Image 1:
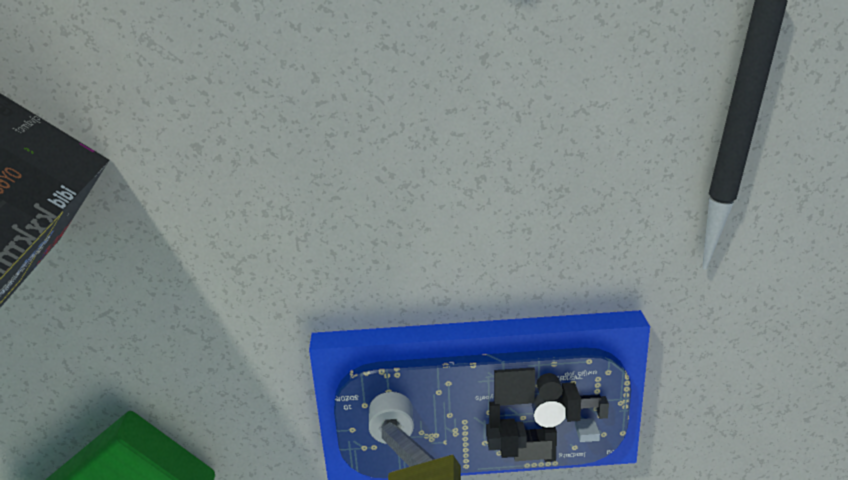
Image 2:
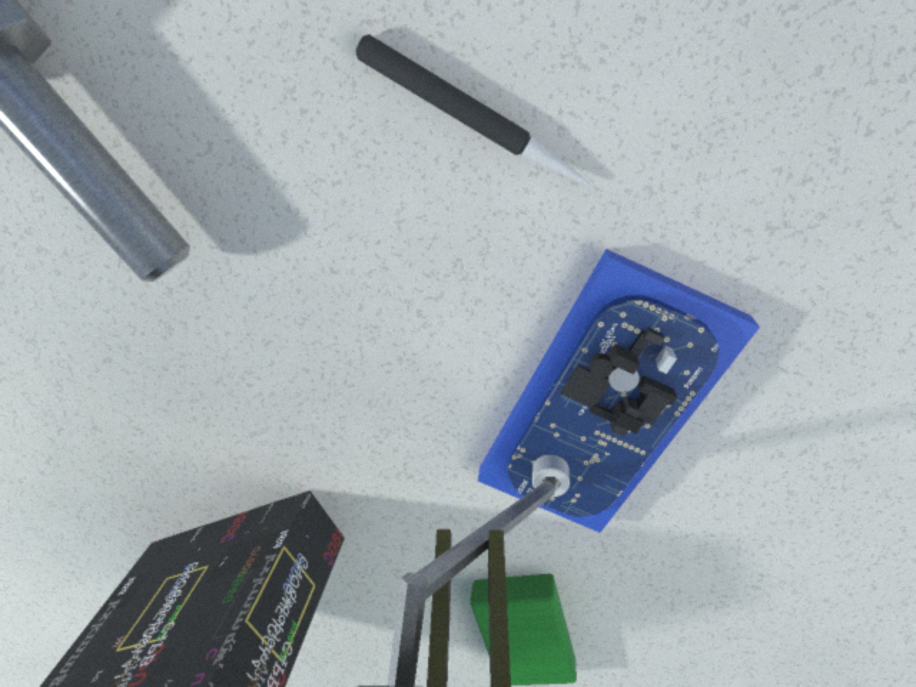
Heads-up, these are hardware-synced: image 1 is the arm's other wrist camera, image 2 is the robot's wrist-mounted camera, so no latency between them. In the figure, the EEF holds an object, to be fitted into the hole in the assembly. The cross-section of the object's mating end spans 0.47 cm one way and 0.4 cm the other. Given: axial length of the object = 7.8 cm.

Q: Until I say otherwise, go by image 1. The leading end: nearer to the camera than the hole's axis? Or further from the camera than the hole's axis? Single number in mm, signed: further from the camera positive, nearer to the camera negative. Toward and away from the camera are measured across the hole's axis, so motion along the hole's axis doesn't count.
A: -0.6
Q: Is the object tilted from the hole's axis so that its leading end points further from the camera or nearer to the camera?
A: Further
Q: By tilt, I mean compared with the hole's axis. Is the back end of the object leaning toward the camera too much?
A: Yes
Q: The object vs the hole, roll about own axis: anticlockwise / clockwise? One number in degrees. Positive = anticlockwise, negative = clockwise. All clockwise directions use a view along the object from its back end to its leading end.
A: 23
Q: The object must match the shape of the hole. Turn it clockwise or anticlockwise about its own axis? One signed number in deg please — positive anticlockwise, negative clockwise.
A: -23
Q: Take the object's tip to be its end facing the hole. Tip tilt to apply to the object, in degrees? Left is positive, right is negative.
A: -12°
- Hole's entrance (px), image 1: (391, 427)
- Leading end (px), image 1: (389, 432)
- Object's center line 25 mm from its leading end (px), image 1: (416, 457)
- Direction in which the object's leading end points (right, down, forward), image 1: [-0.26, 0.06, 0.96]
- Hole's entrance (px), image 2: (550, 483)
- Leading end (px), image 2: (548, 488)
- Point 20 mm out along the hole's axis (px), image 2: (551, 535)
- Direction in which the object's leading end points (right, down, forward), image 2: [0.44, -0.01, 0.90]
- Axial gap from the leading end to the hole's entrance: 2.1 mm
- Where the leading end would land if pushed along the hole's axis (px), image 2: (548, 483)
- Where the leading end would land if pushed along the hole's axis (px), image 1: (389, 426)
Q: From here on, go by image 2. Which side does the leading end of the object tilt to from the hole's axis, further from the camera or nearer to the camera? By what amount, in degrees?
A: Further, 27 degrees
